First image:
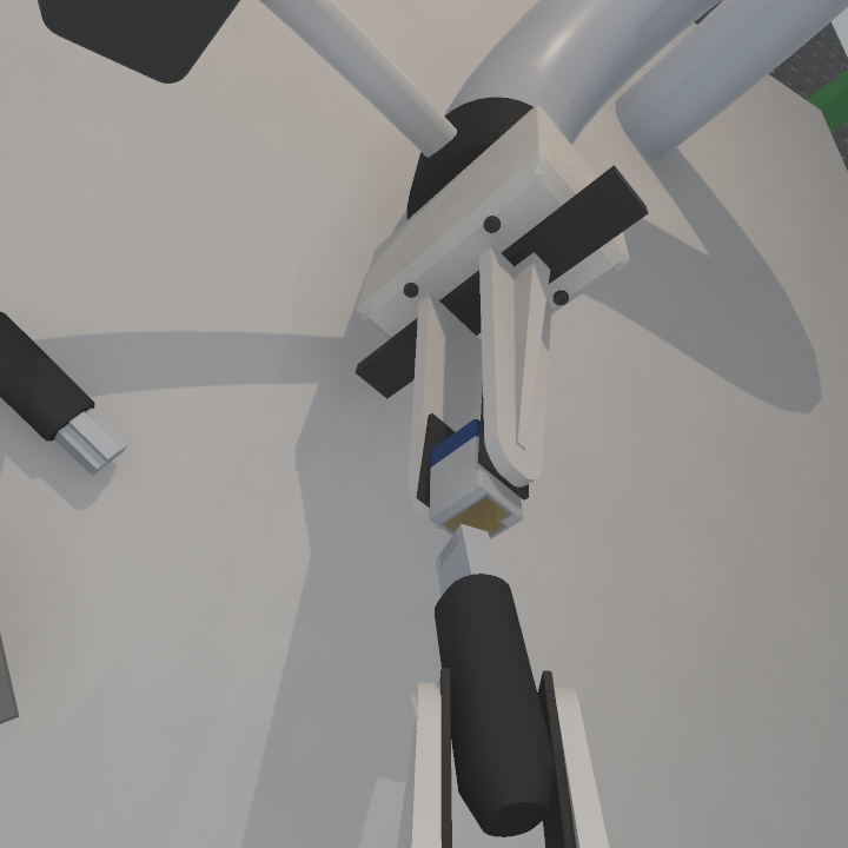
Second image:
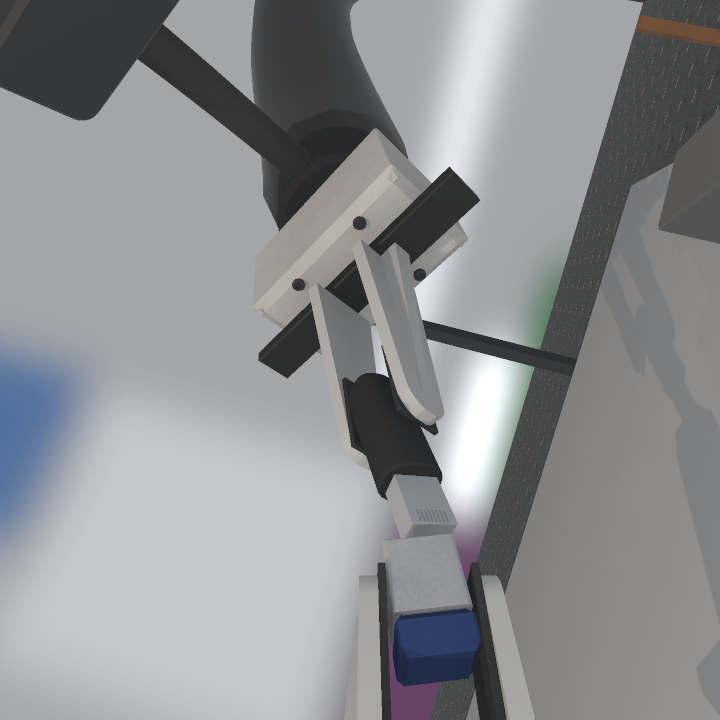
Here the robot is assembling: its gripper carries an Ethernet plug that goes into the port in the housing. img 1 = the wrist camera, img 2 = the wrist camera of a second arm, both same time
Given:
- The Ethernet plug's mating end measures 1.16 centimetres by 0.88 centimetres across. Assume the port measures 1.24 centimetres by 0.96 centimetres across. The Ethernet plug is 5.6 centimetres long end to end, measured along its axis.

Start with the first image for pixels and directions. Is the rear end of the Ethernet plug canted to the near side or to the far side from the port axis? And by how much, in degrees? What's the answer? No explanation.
1° to the near side
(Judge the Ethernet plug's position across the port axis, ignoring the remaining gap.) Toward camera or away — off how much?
2.6 mm away from the camera.
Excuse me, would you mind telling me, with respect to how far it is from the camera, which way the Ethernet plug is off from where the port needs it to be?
Too far from the camera
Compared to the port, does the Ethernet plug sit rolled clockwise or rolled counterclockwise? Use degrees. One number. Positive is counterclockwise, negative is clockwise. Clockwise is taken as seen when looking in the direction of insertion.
+19
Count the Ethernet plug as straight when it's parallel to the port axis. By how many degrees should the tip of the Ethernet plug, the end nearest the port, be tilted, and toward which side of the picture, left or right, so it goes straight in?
7° to the right
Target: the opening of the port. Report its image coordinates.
(476, 519)
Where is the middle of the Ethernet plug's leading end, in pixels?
(461, 545)
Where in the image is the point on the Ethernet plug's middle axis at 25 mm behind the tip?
(480, 643)
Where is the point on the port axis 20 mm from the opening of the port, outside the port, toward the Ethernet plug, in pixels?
(480, 594)
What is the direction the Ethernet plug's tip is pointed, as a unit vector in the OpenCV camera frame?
[-0.10, -0.59, 0.80]
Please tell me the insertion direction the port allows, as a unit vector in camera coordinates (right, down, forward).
[0.02, -0.62, 0.78]
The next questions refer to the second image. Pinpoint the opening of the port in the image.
(415, 555)
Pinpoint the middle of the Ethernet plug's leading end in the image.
(430, 533)
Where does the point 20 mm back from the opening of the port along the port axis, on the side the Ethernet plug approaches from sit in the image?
(400, 483)
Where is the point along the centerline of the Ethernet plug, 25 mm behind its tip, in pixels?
(399, 456)
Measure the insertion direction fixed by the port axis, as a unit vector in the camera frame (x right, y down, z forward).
[0.11, 0.62, -0.78]
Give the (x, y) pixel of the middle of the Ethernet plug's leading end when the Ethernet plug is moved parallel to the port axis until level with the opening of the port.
(435, 552)
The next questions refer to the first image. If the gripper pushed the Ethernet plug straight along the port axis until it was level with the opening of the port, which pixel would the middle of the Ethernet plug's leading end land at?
(460, 527)
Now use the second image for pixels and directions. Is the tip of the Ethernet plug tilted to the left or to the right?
The tip is tilted to the right.
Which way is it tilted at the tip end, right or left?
right
